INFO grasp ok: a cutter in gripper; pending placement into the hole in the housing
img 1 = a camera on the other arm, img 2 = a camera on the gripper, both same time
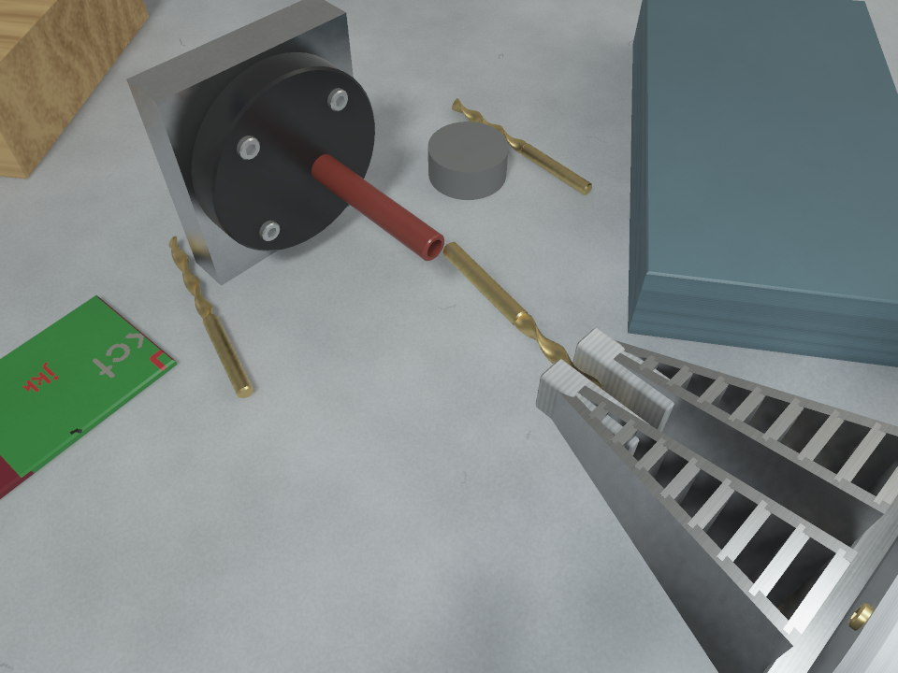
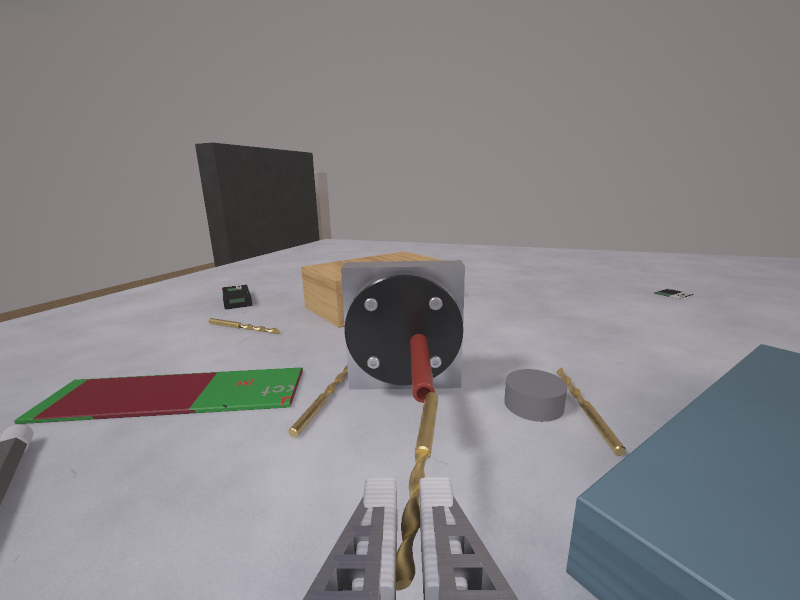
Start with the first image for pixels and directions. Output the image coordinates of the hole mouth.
(434, 248)
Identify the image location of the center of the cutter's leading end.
(448, 248)
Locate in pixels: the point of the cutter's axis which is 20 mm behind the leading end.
(493, 291)
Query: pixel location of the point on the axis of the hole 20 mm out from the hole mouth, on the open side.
(486, 286)
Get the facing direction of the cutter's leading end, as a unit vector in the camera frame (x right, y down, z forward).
[-0.59, -0.64, 0.50]
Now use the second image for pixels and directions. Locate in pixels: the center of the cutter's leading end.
(431, 397)
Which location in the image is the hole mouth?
(423, 393)
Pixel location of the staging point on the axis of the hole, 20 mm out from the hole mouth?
(426, 425)
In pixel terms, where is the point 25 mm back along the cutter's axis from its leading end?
(425, 439)
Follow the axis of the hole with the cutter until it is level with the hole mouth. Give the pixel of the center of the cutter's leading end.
(431, 393)
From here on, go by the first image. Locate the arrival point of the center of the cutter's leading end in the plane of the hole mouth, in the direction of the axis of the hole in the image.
(442, 243)
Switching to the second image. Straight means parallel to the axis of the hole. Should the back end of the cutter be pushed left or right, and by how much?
Right, 9°
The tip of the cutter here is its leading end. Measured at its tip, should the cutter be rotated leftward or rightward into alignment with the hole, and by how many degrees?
Leftward, 9°
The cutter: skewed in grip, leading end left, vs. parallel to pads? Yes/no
No
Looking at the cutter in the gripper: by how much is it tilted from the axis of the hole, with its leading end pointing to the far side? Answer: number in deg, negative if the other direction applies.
1
